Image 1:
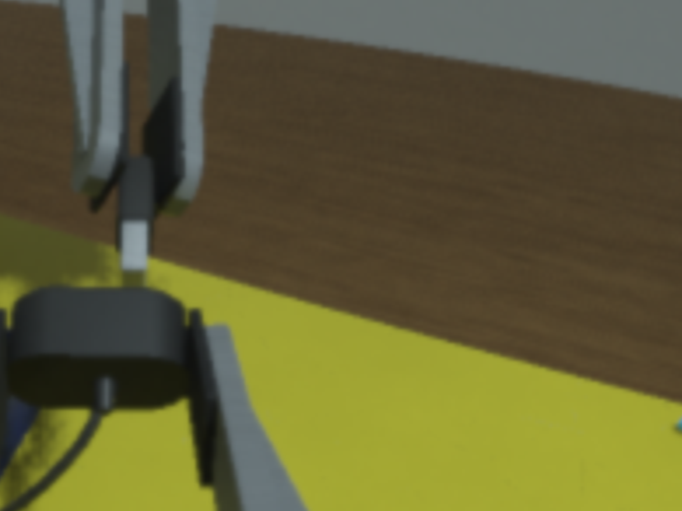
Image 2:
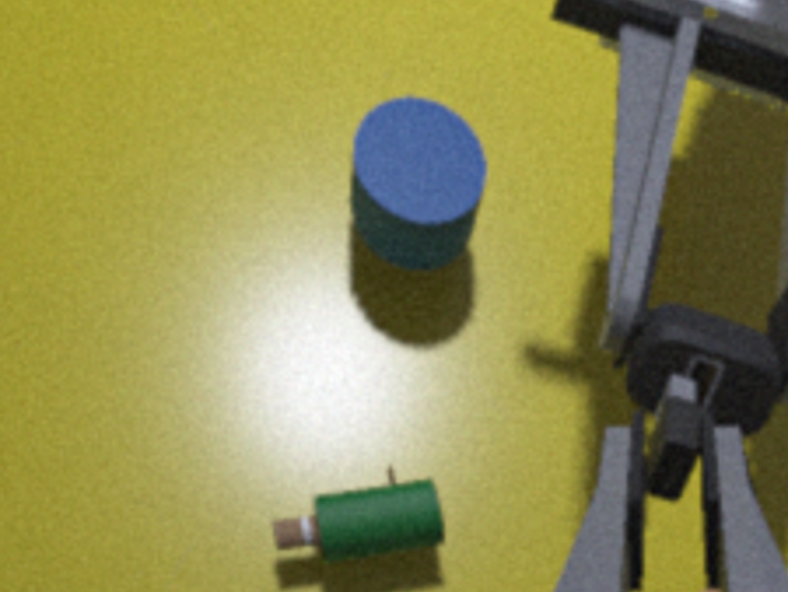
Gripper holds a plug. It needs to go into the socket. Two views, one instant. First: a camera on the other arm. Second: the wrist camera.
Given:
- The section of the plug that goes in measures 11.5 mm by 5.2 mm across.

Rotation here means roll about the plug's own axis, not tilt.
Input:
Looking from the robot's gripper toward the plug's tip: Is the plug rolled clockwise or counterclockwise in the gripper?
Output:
Clockwise
